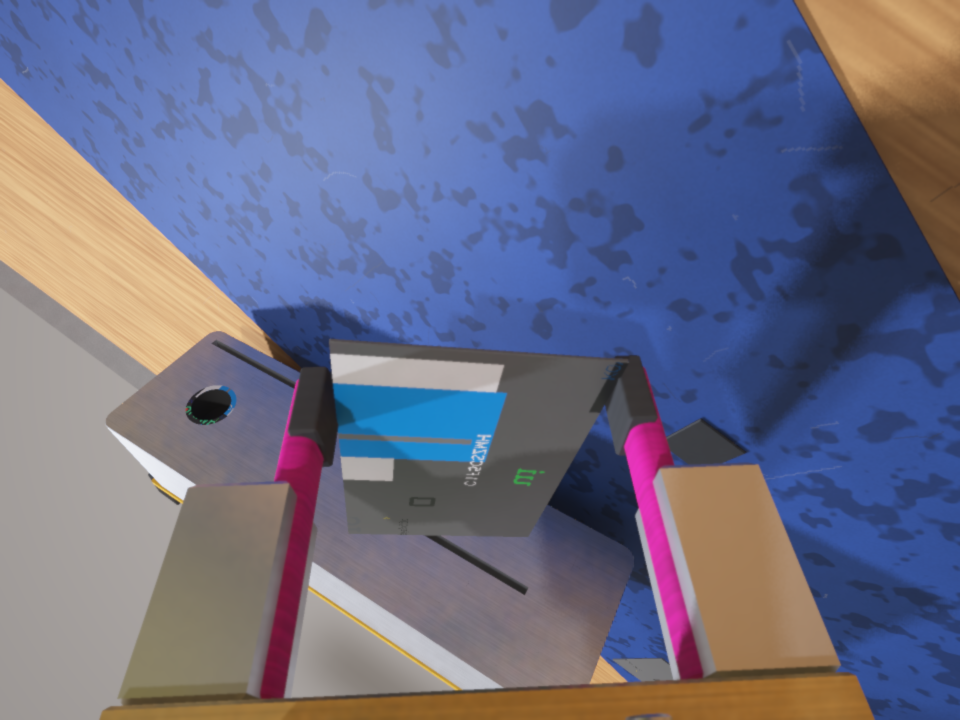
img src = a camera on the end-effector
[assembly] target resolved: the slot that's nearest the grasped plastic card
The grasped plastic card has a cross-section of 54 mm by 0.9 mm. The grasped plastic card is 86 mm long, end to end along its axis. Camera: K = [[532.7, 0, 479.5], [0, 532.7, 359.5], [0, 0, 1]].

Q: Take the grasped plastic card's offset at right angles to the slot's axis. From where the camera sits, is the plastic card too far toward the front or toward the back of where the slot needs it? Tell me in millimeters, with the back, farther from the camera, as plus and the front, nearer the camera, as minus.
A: -11.4 mm

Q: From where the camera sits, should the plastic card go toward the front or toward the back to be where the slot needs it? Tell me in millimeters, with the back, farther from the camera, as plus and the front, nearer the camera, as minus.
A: +11.4 mm

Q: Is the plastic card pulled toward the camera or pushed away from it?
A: pulled

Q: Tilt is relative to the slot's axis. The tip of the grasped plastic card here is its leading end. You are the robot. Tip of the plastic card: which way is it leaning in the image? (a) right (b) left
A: b

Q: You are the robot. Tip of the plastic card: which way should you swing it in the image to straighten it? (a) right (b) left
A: a

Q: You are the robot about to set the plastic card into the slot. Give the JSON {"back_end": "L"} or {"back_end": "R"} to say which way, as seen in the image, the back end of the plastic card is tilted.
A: {"back_end": "R"}

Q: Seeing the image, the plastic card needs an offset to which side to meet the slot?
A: The right

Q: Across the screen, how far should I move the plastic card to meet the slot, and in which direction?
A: 7.1 mm to the right

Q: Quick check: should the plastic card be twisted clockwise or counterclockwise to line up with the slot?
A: clockwise
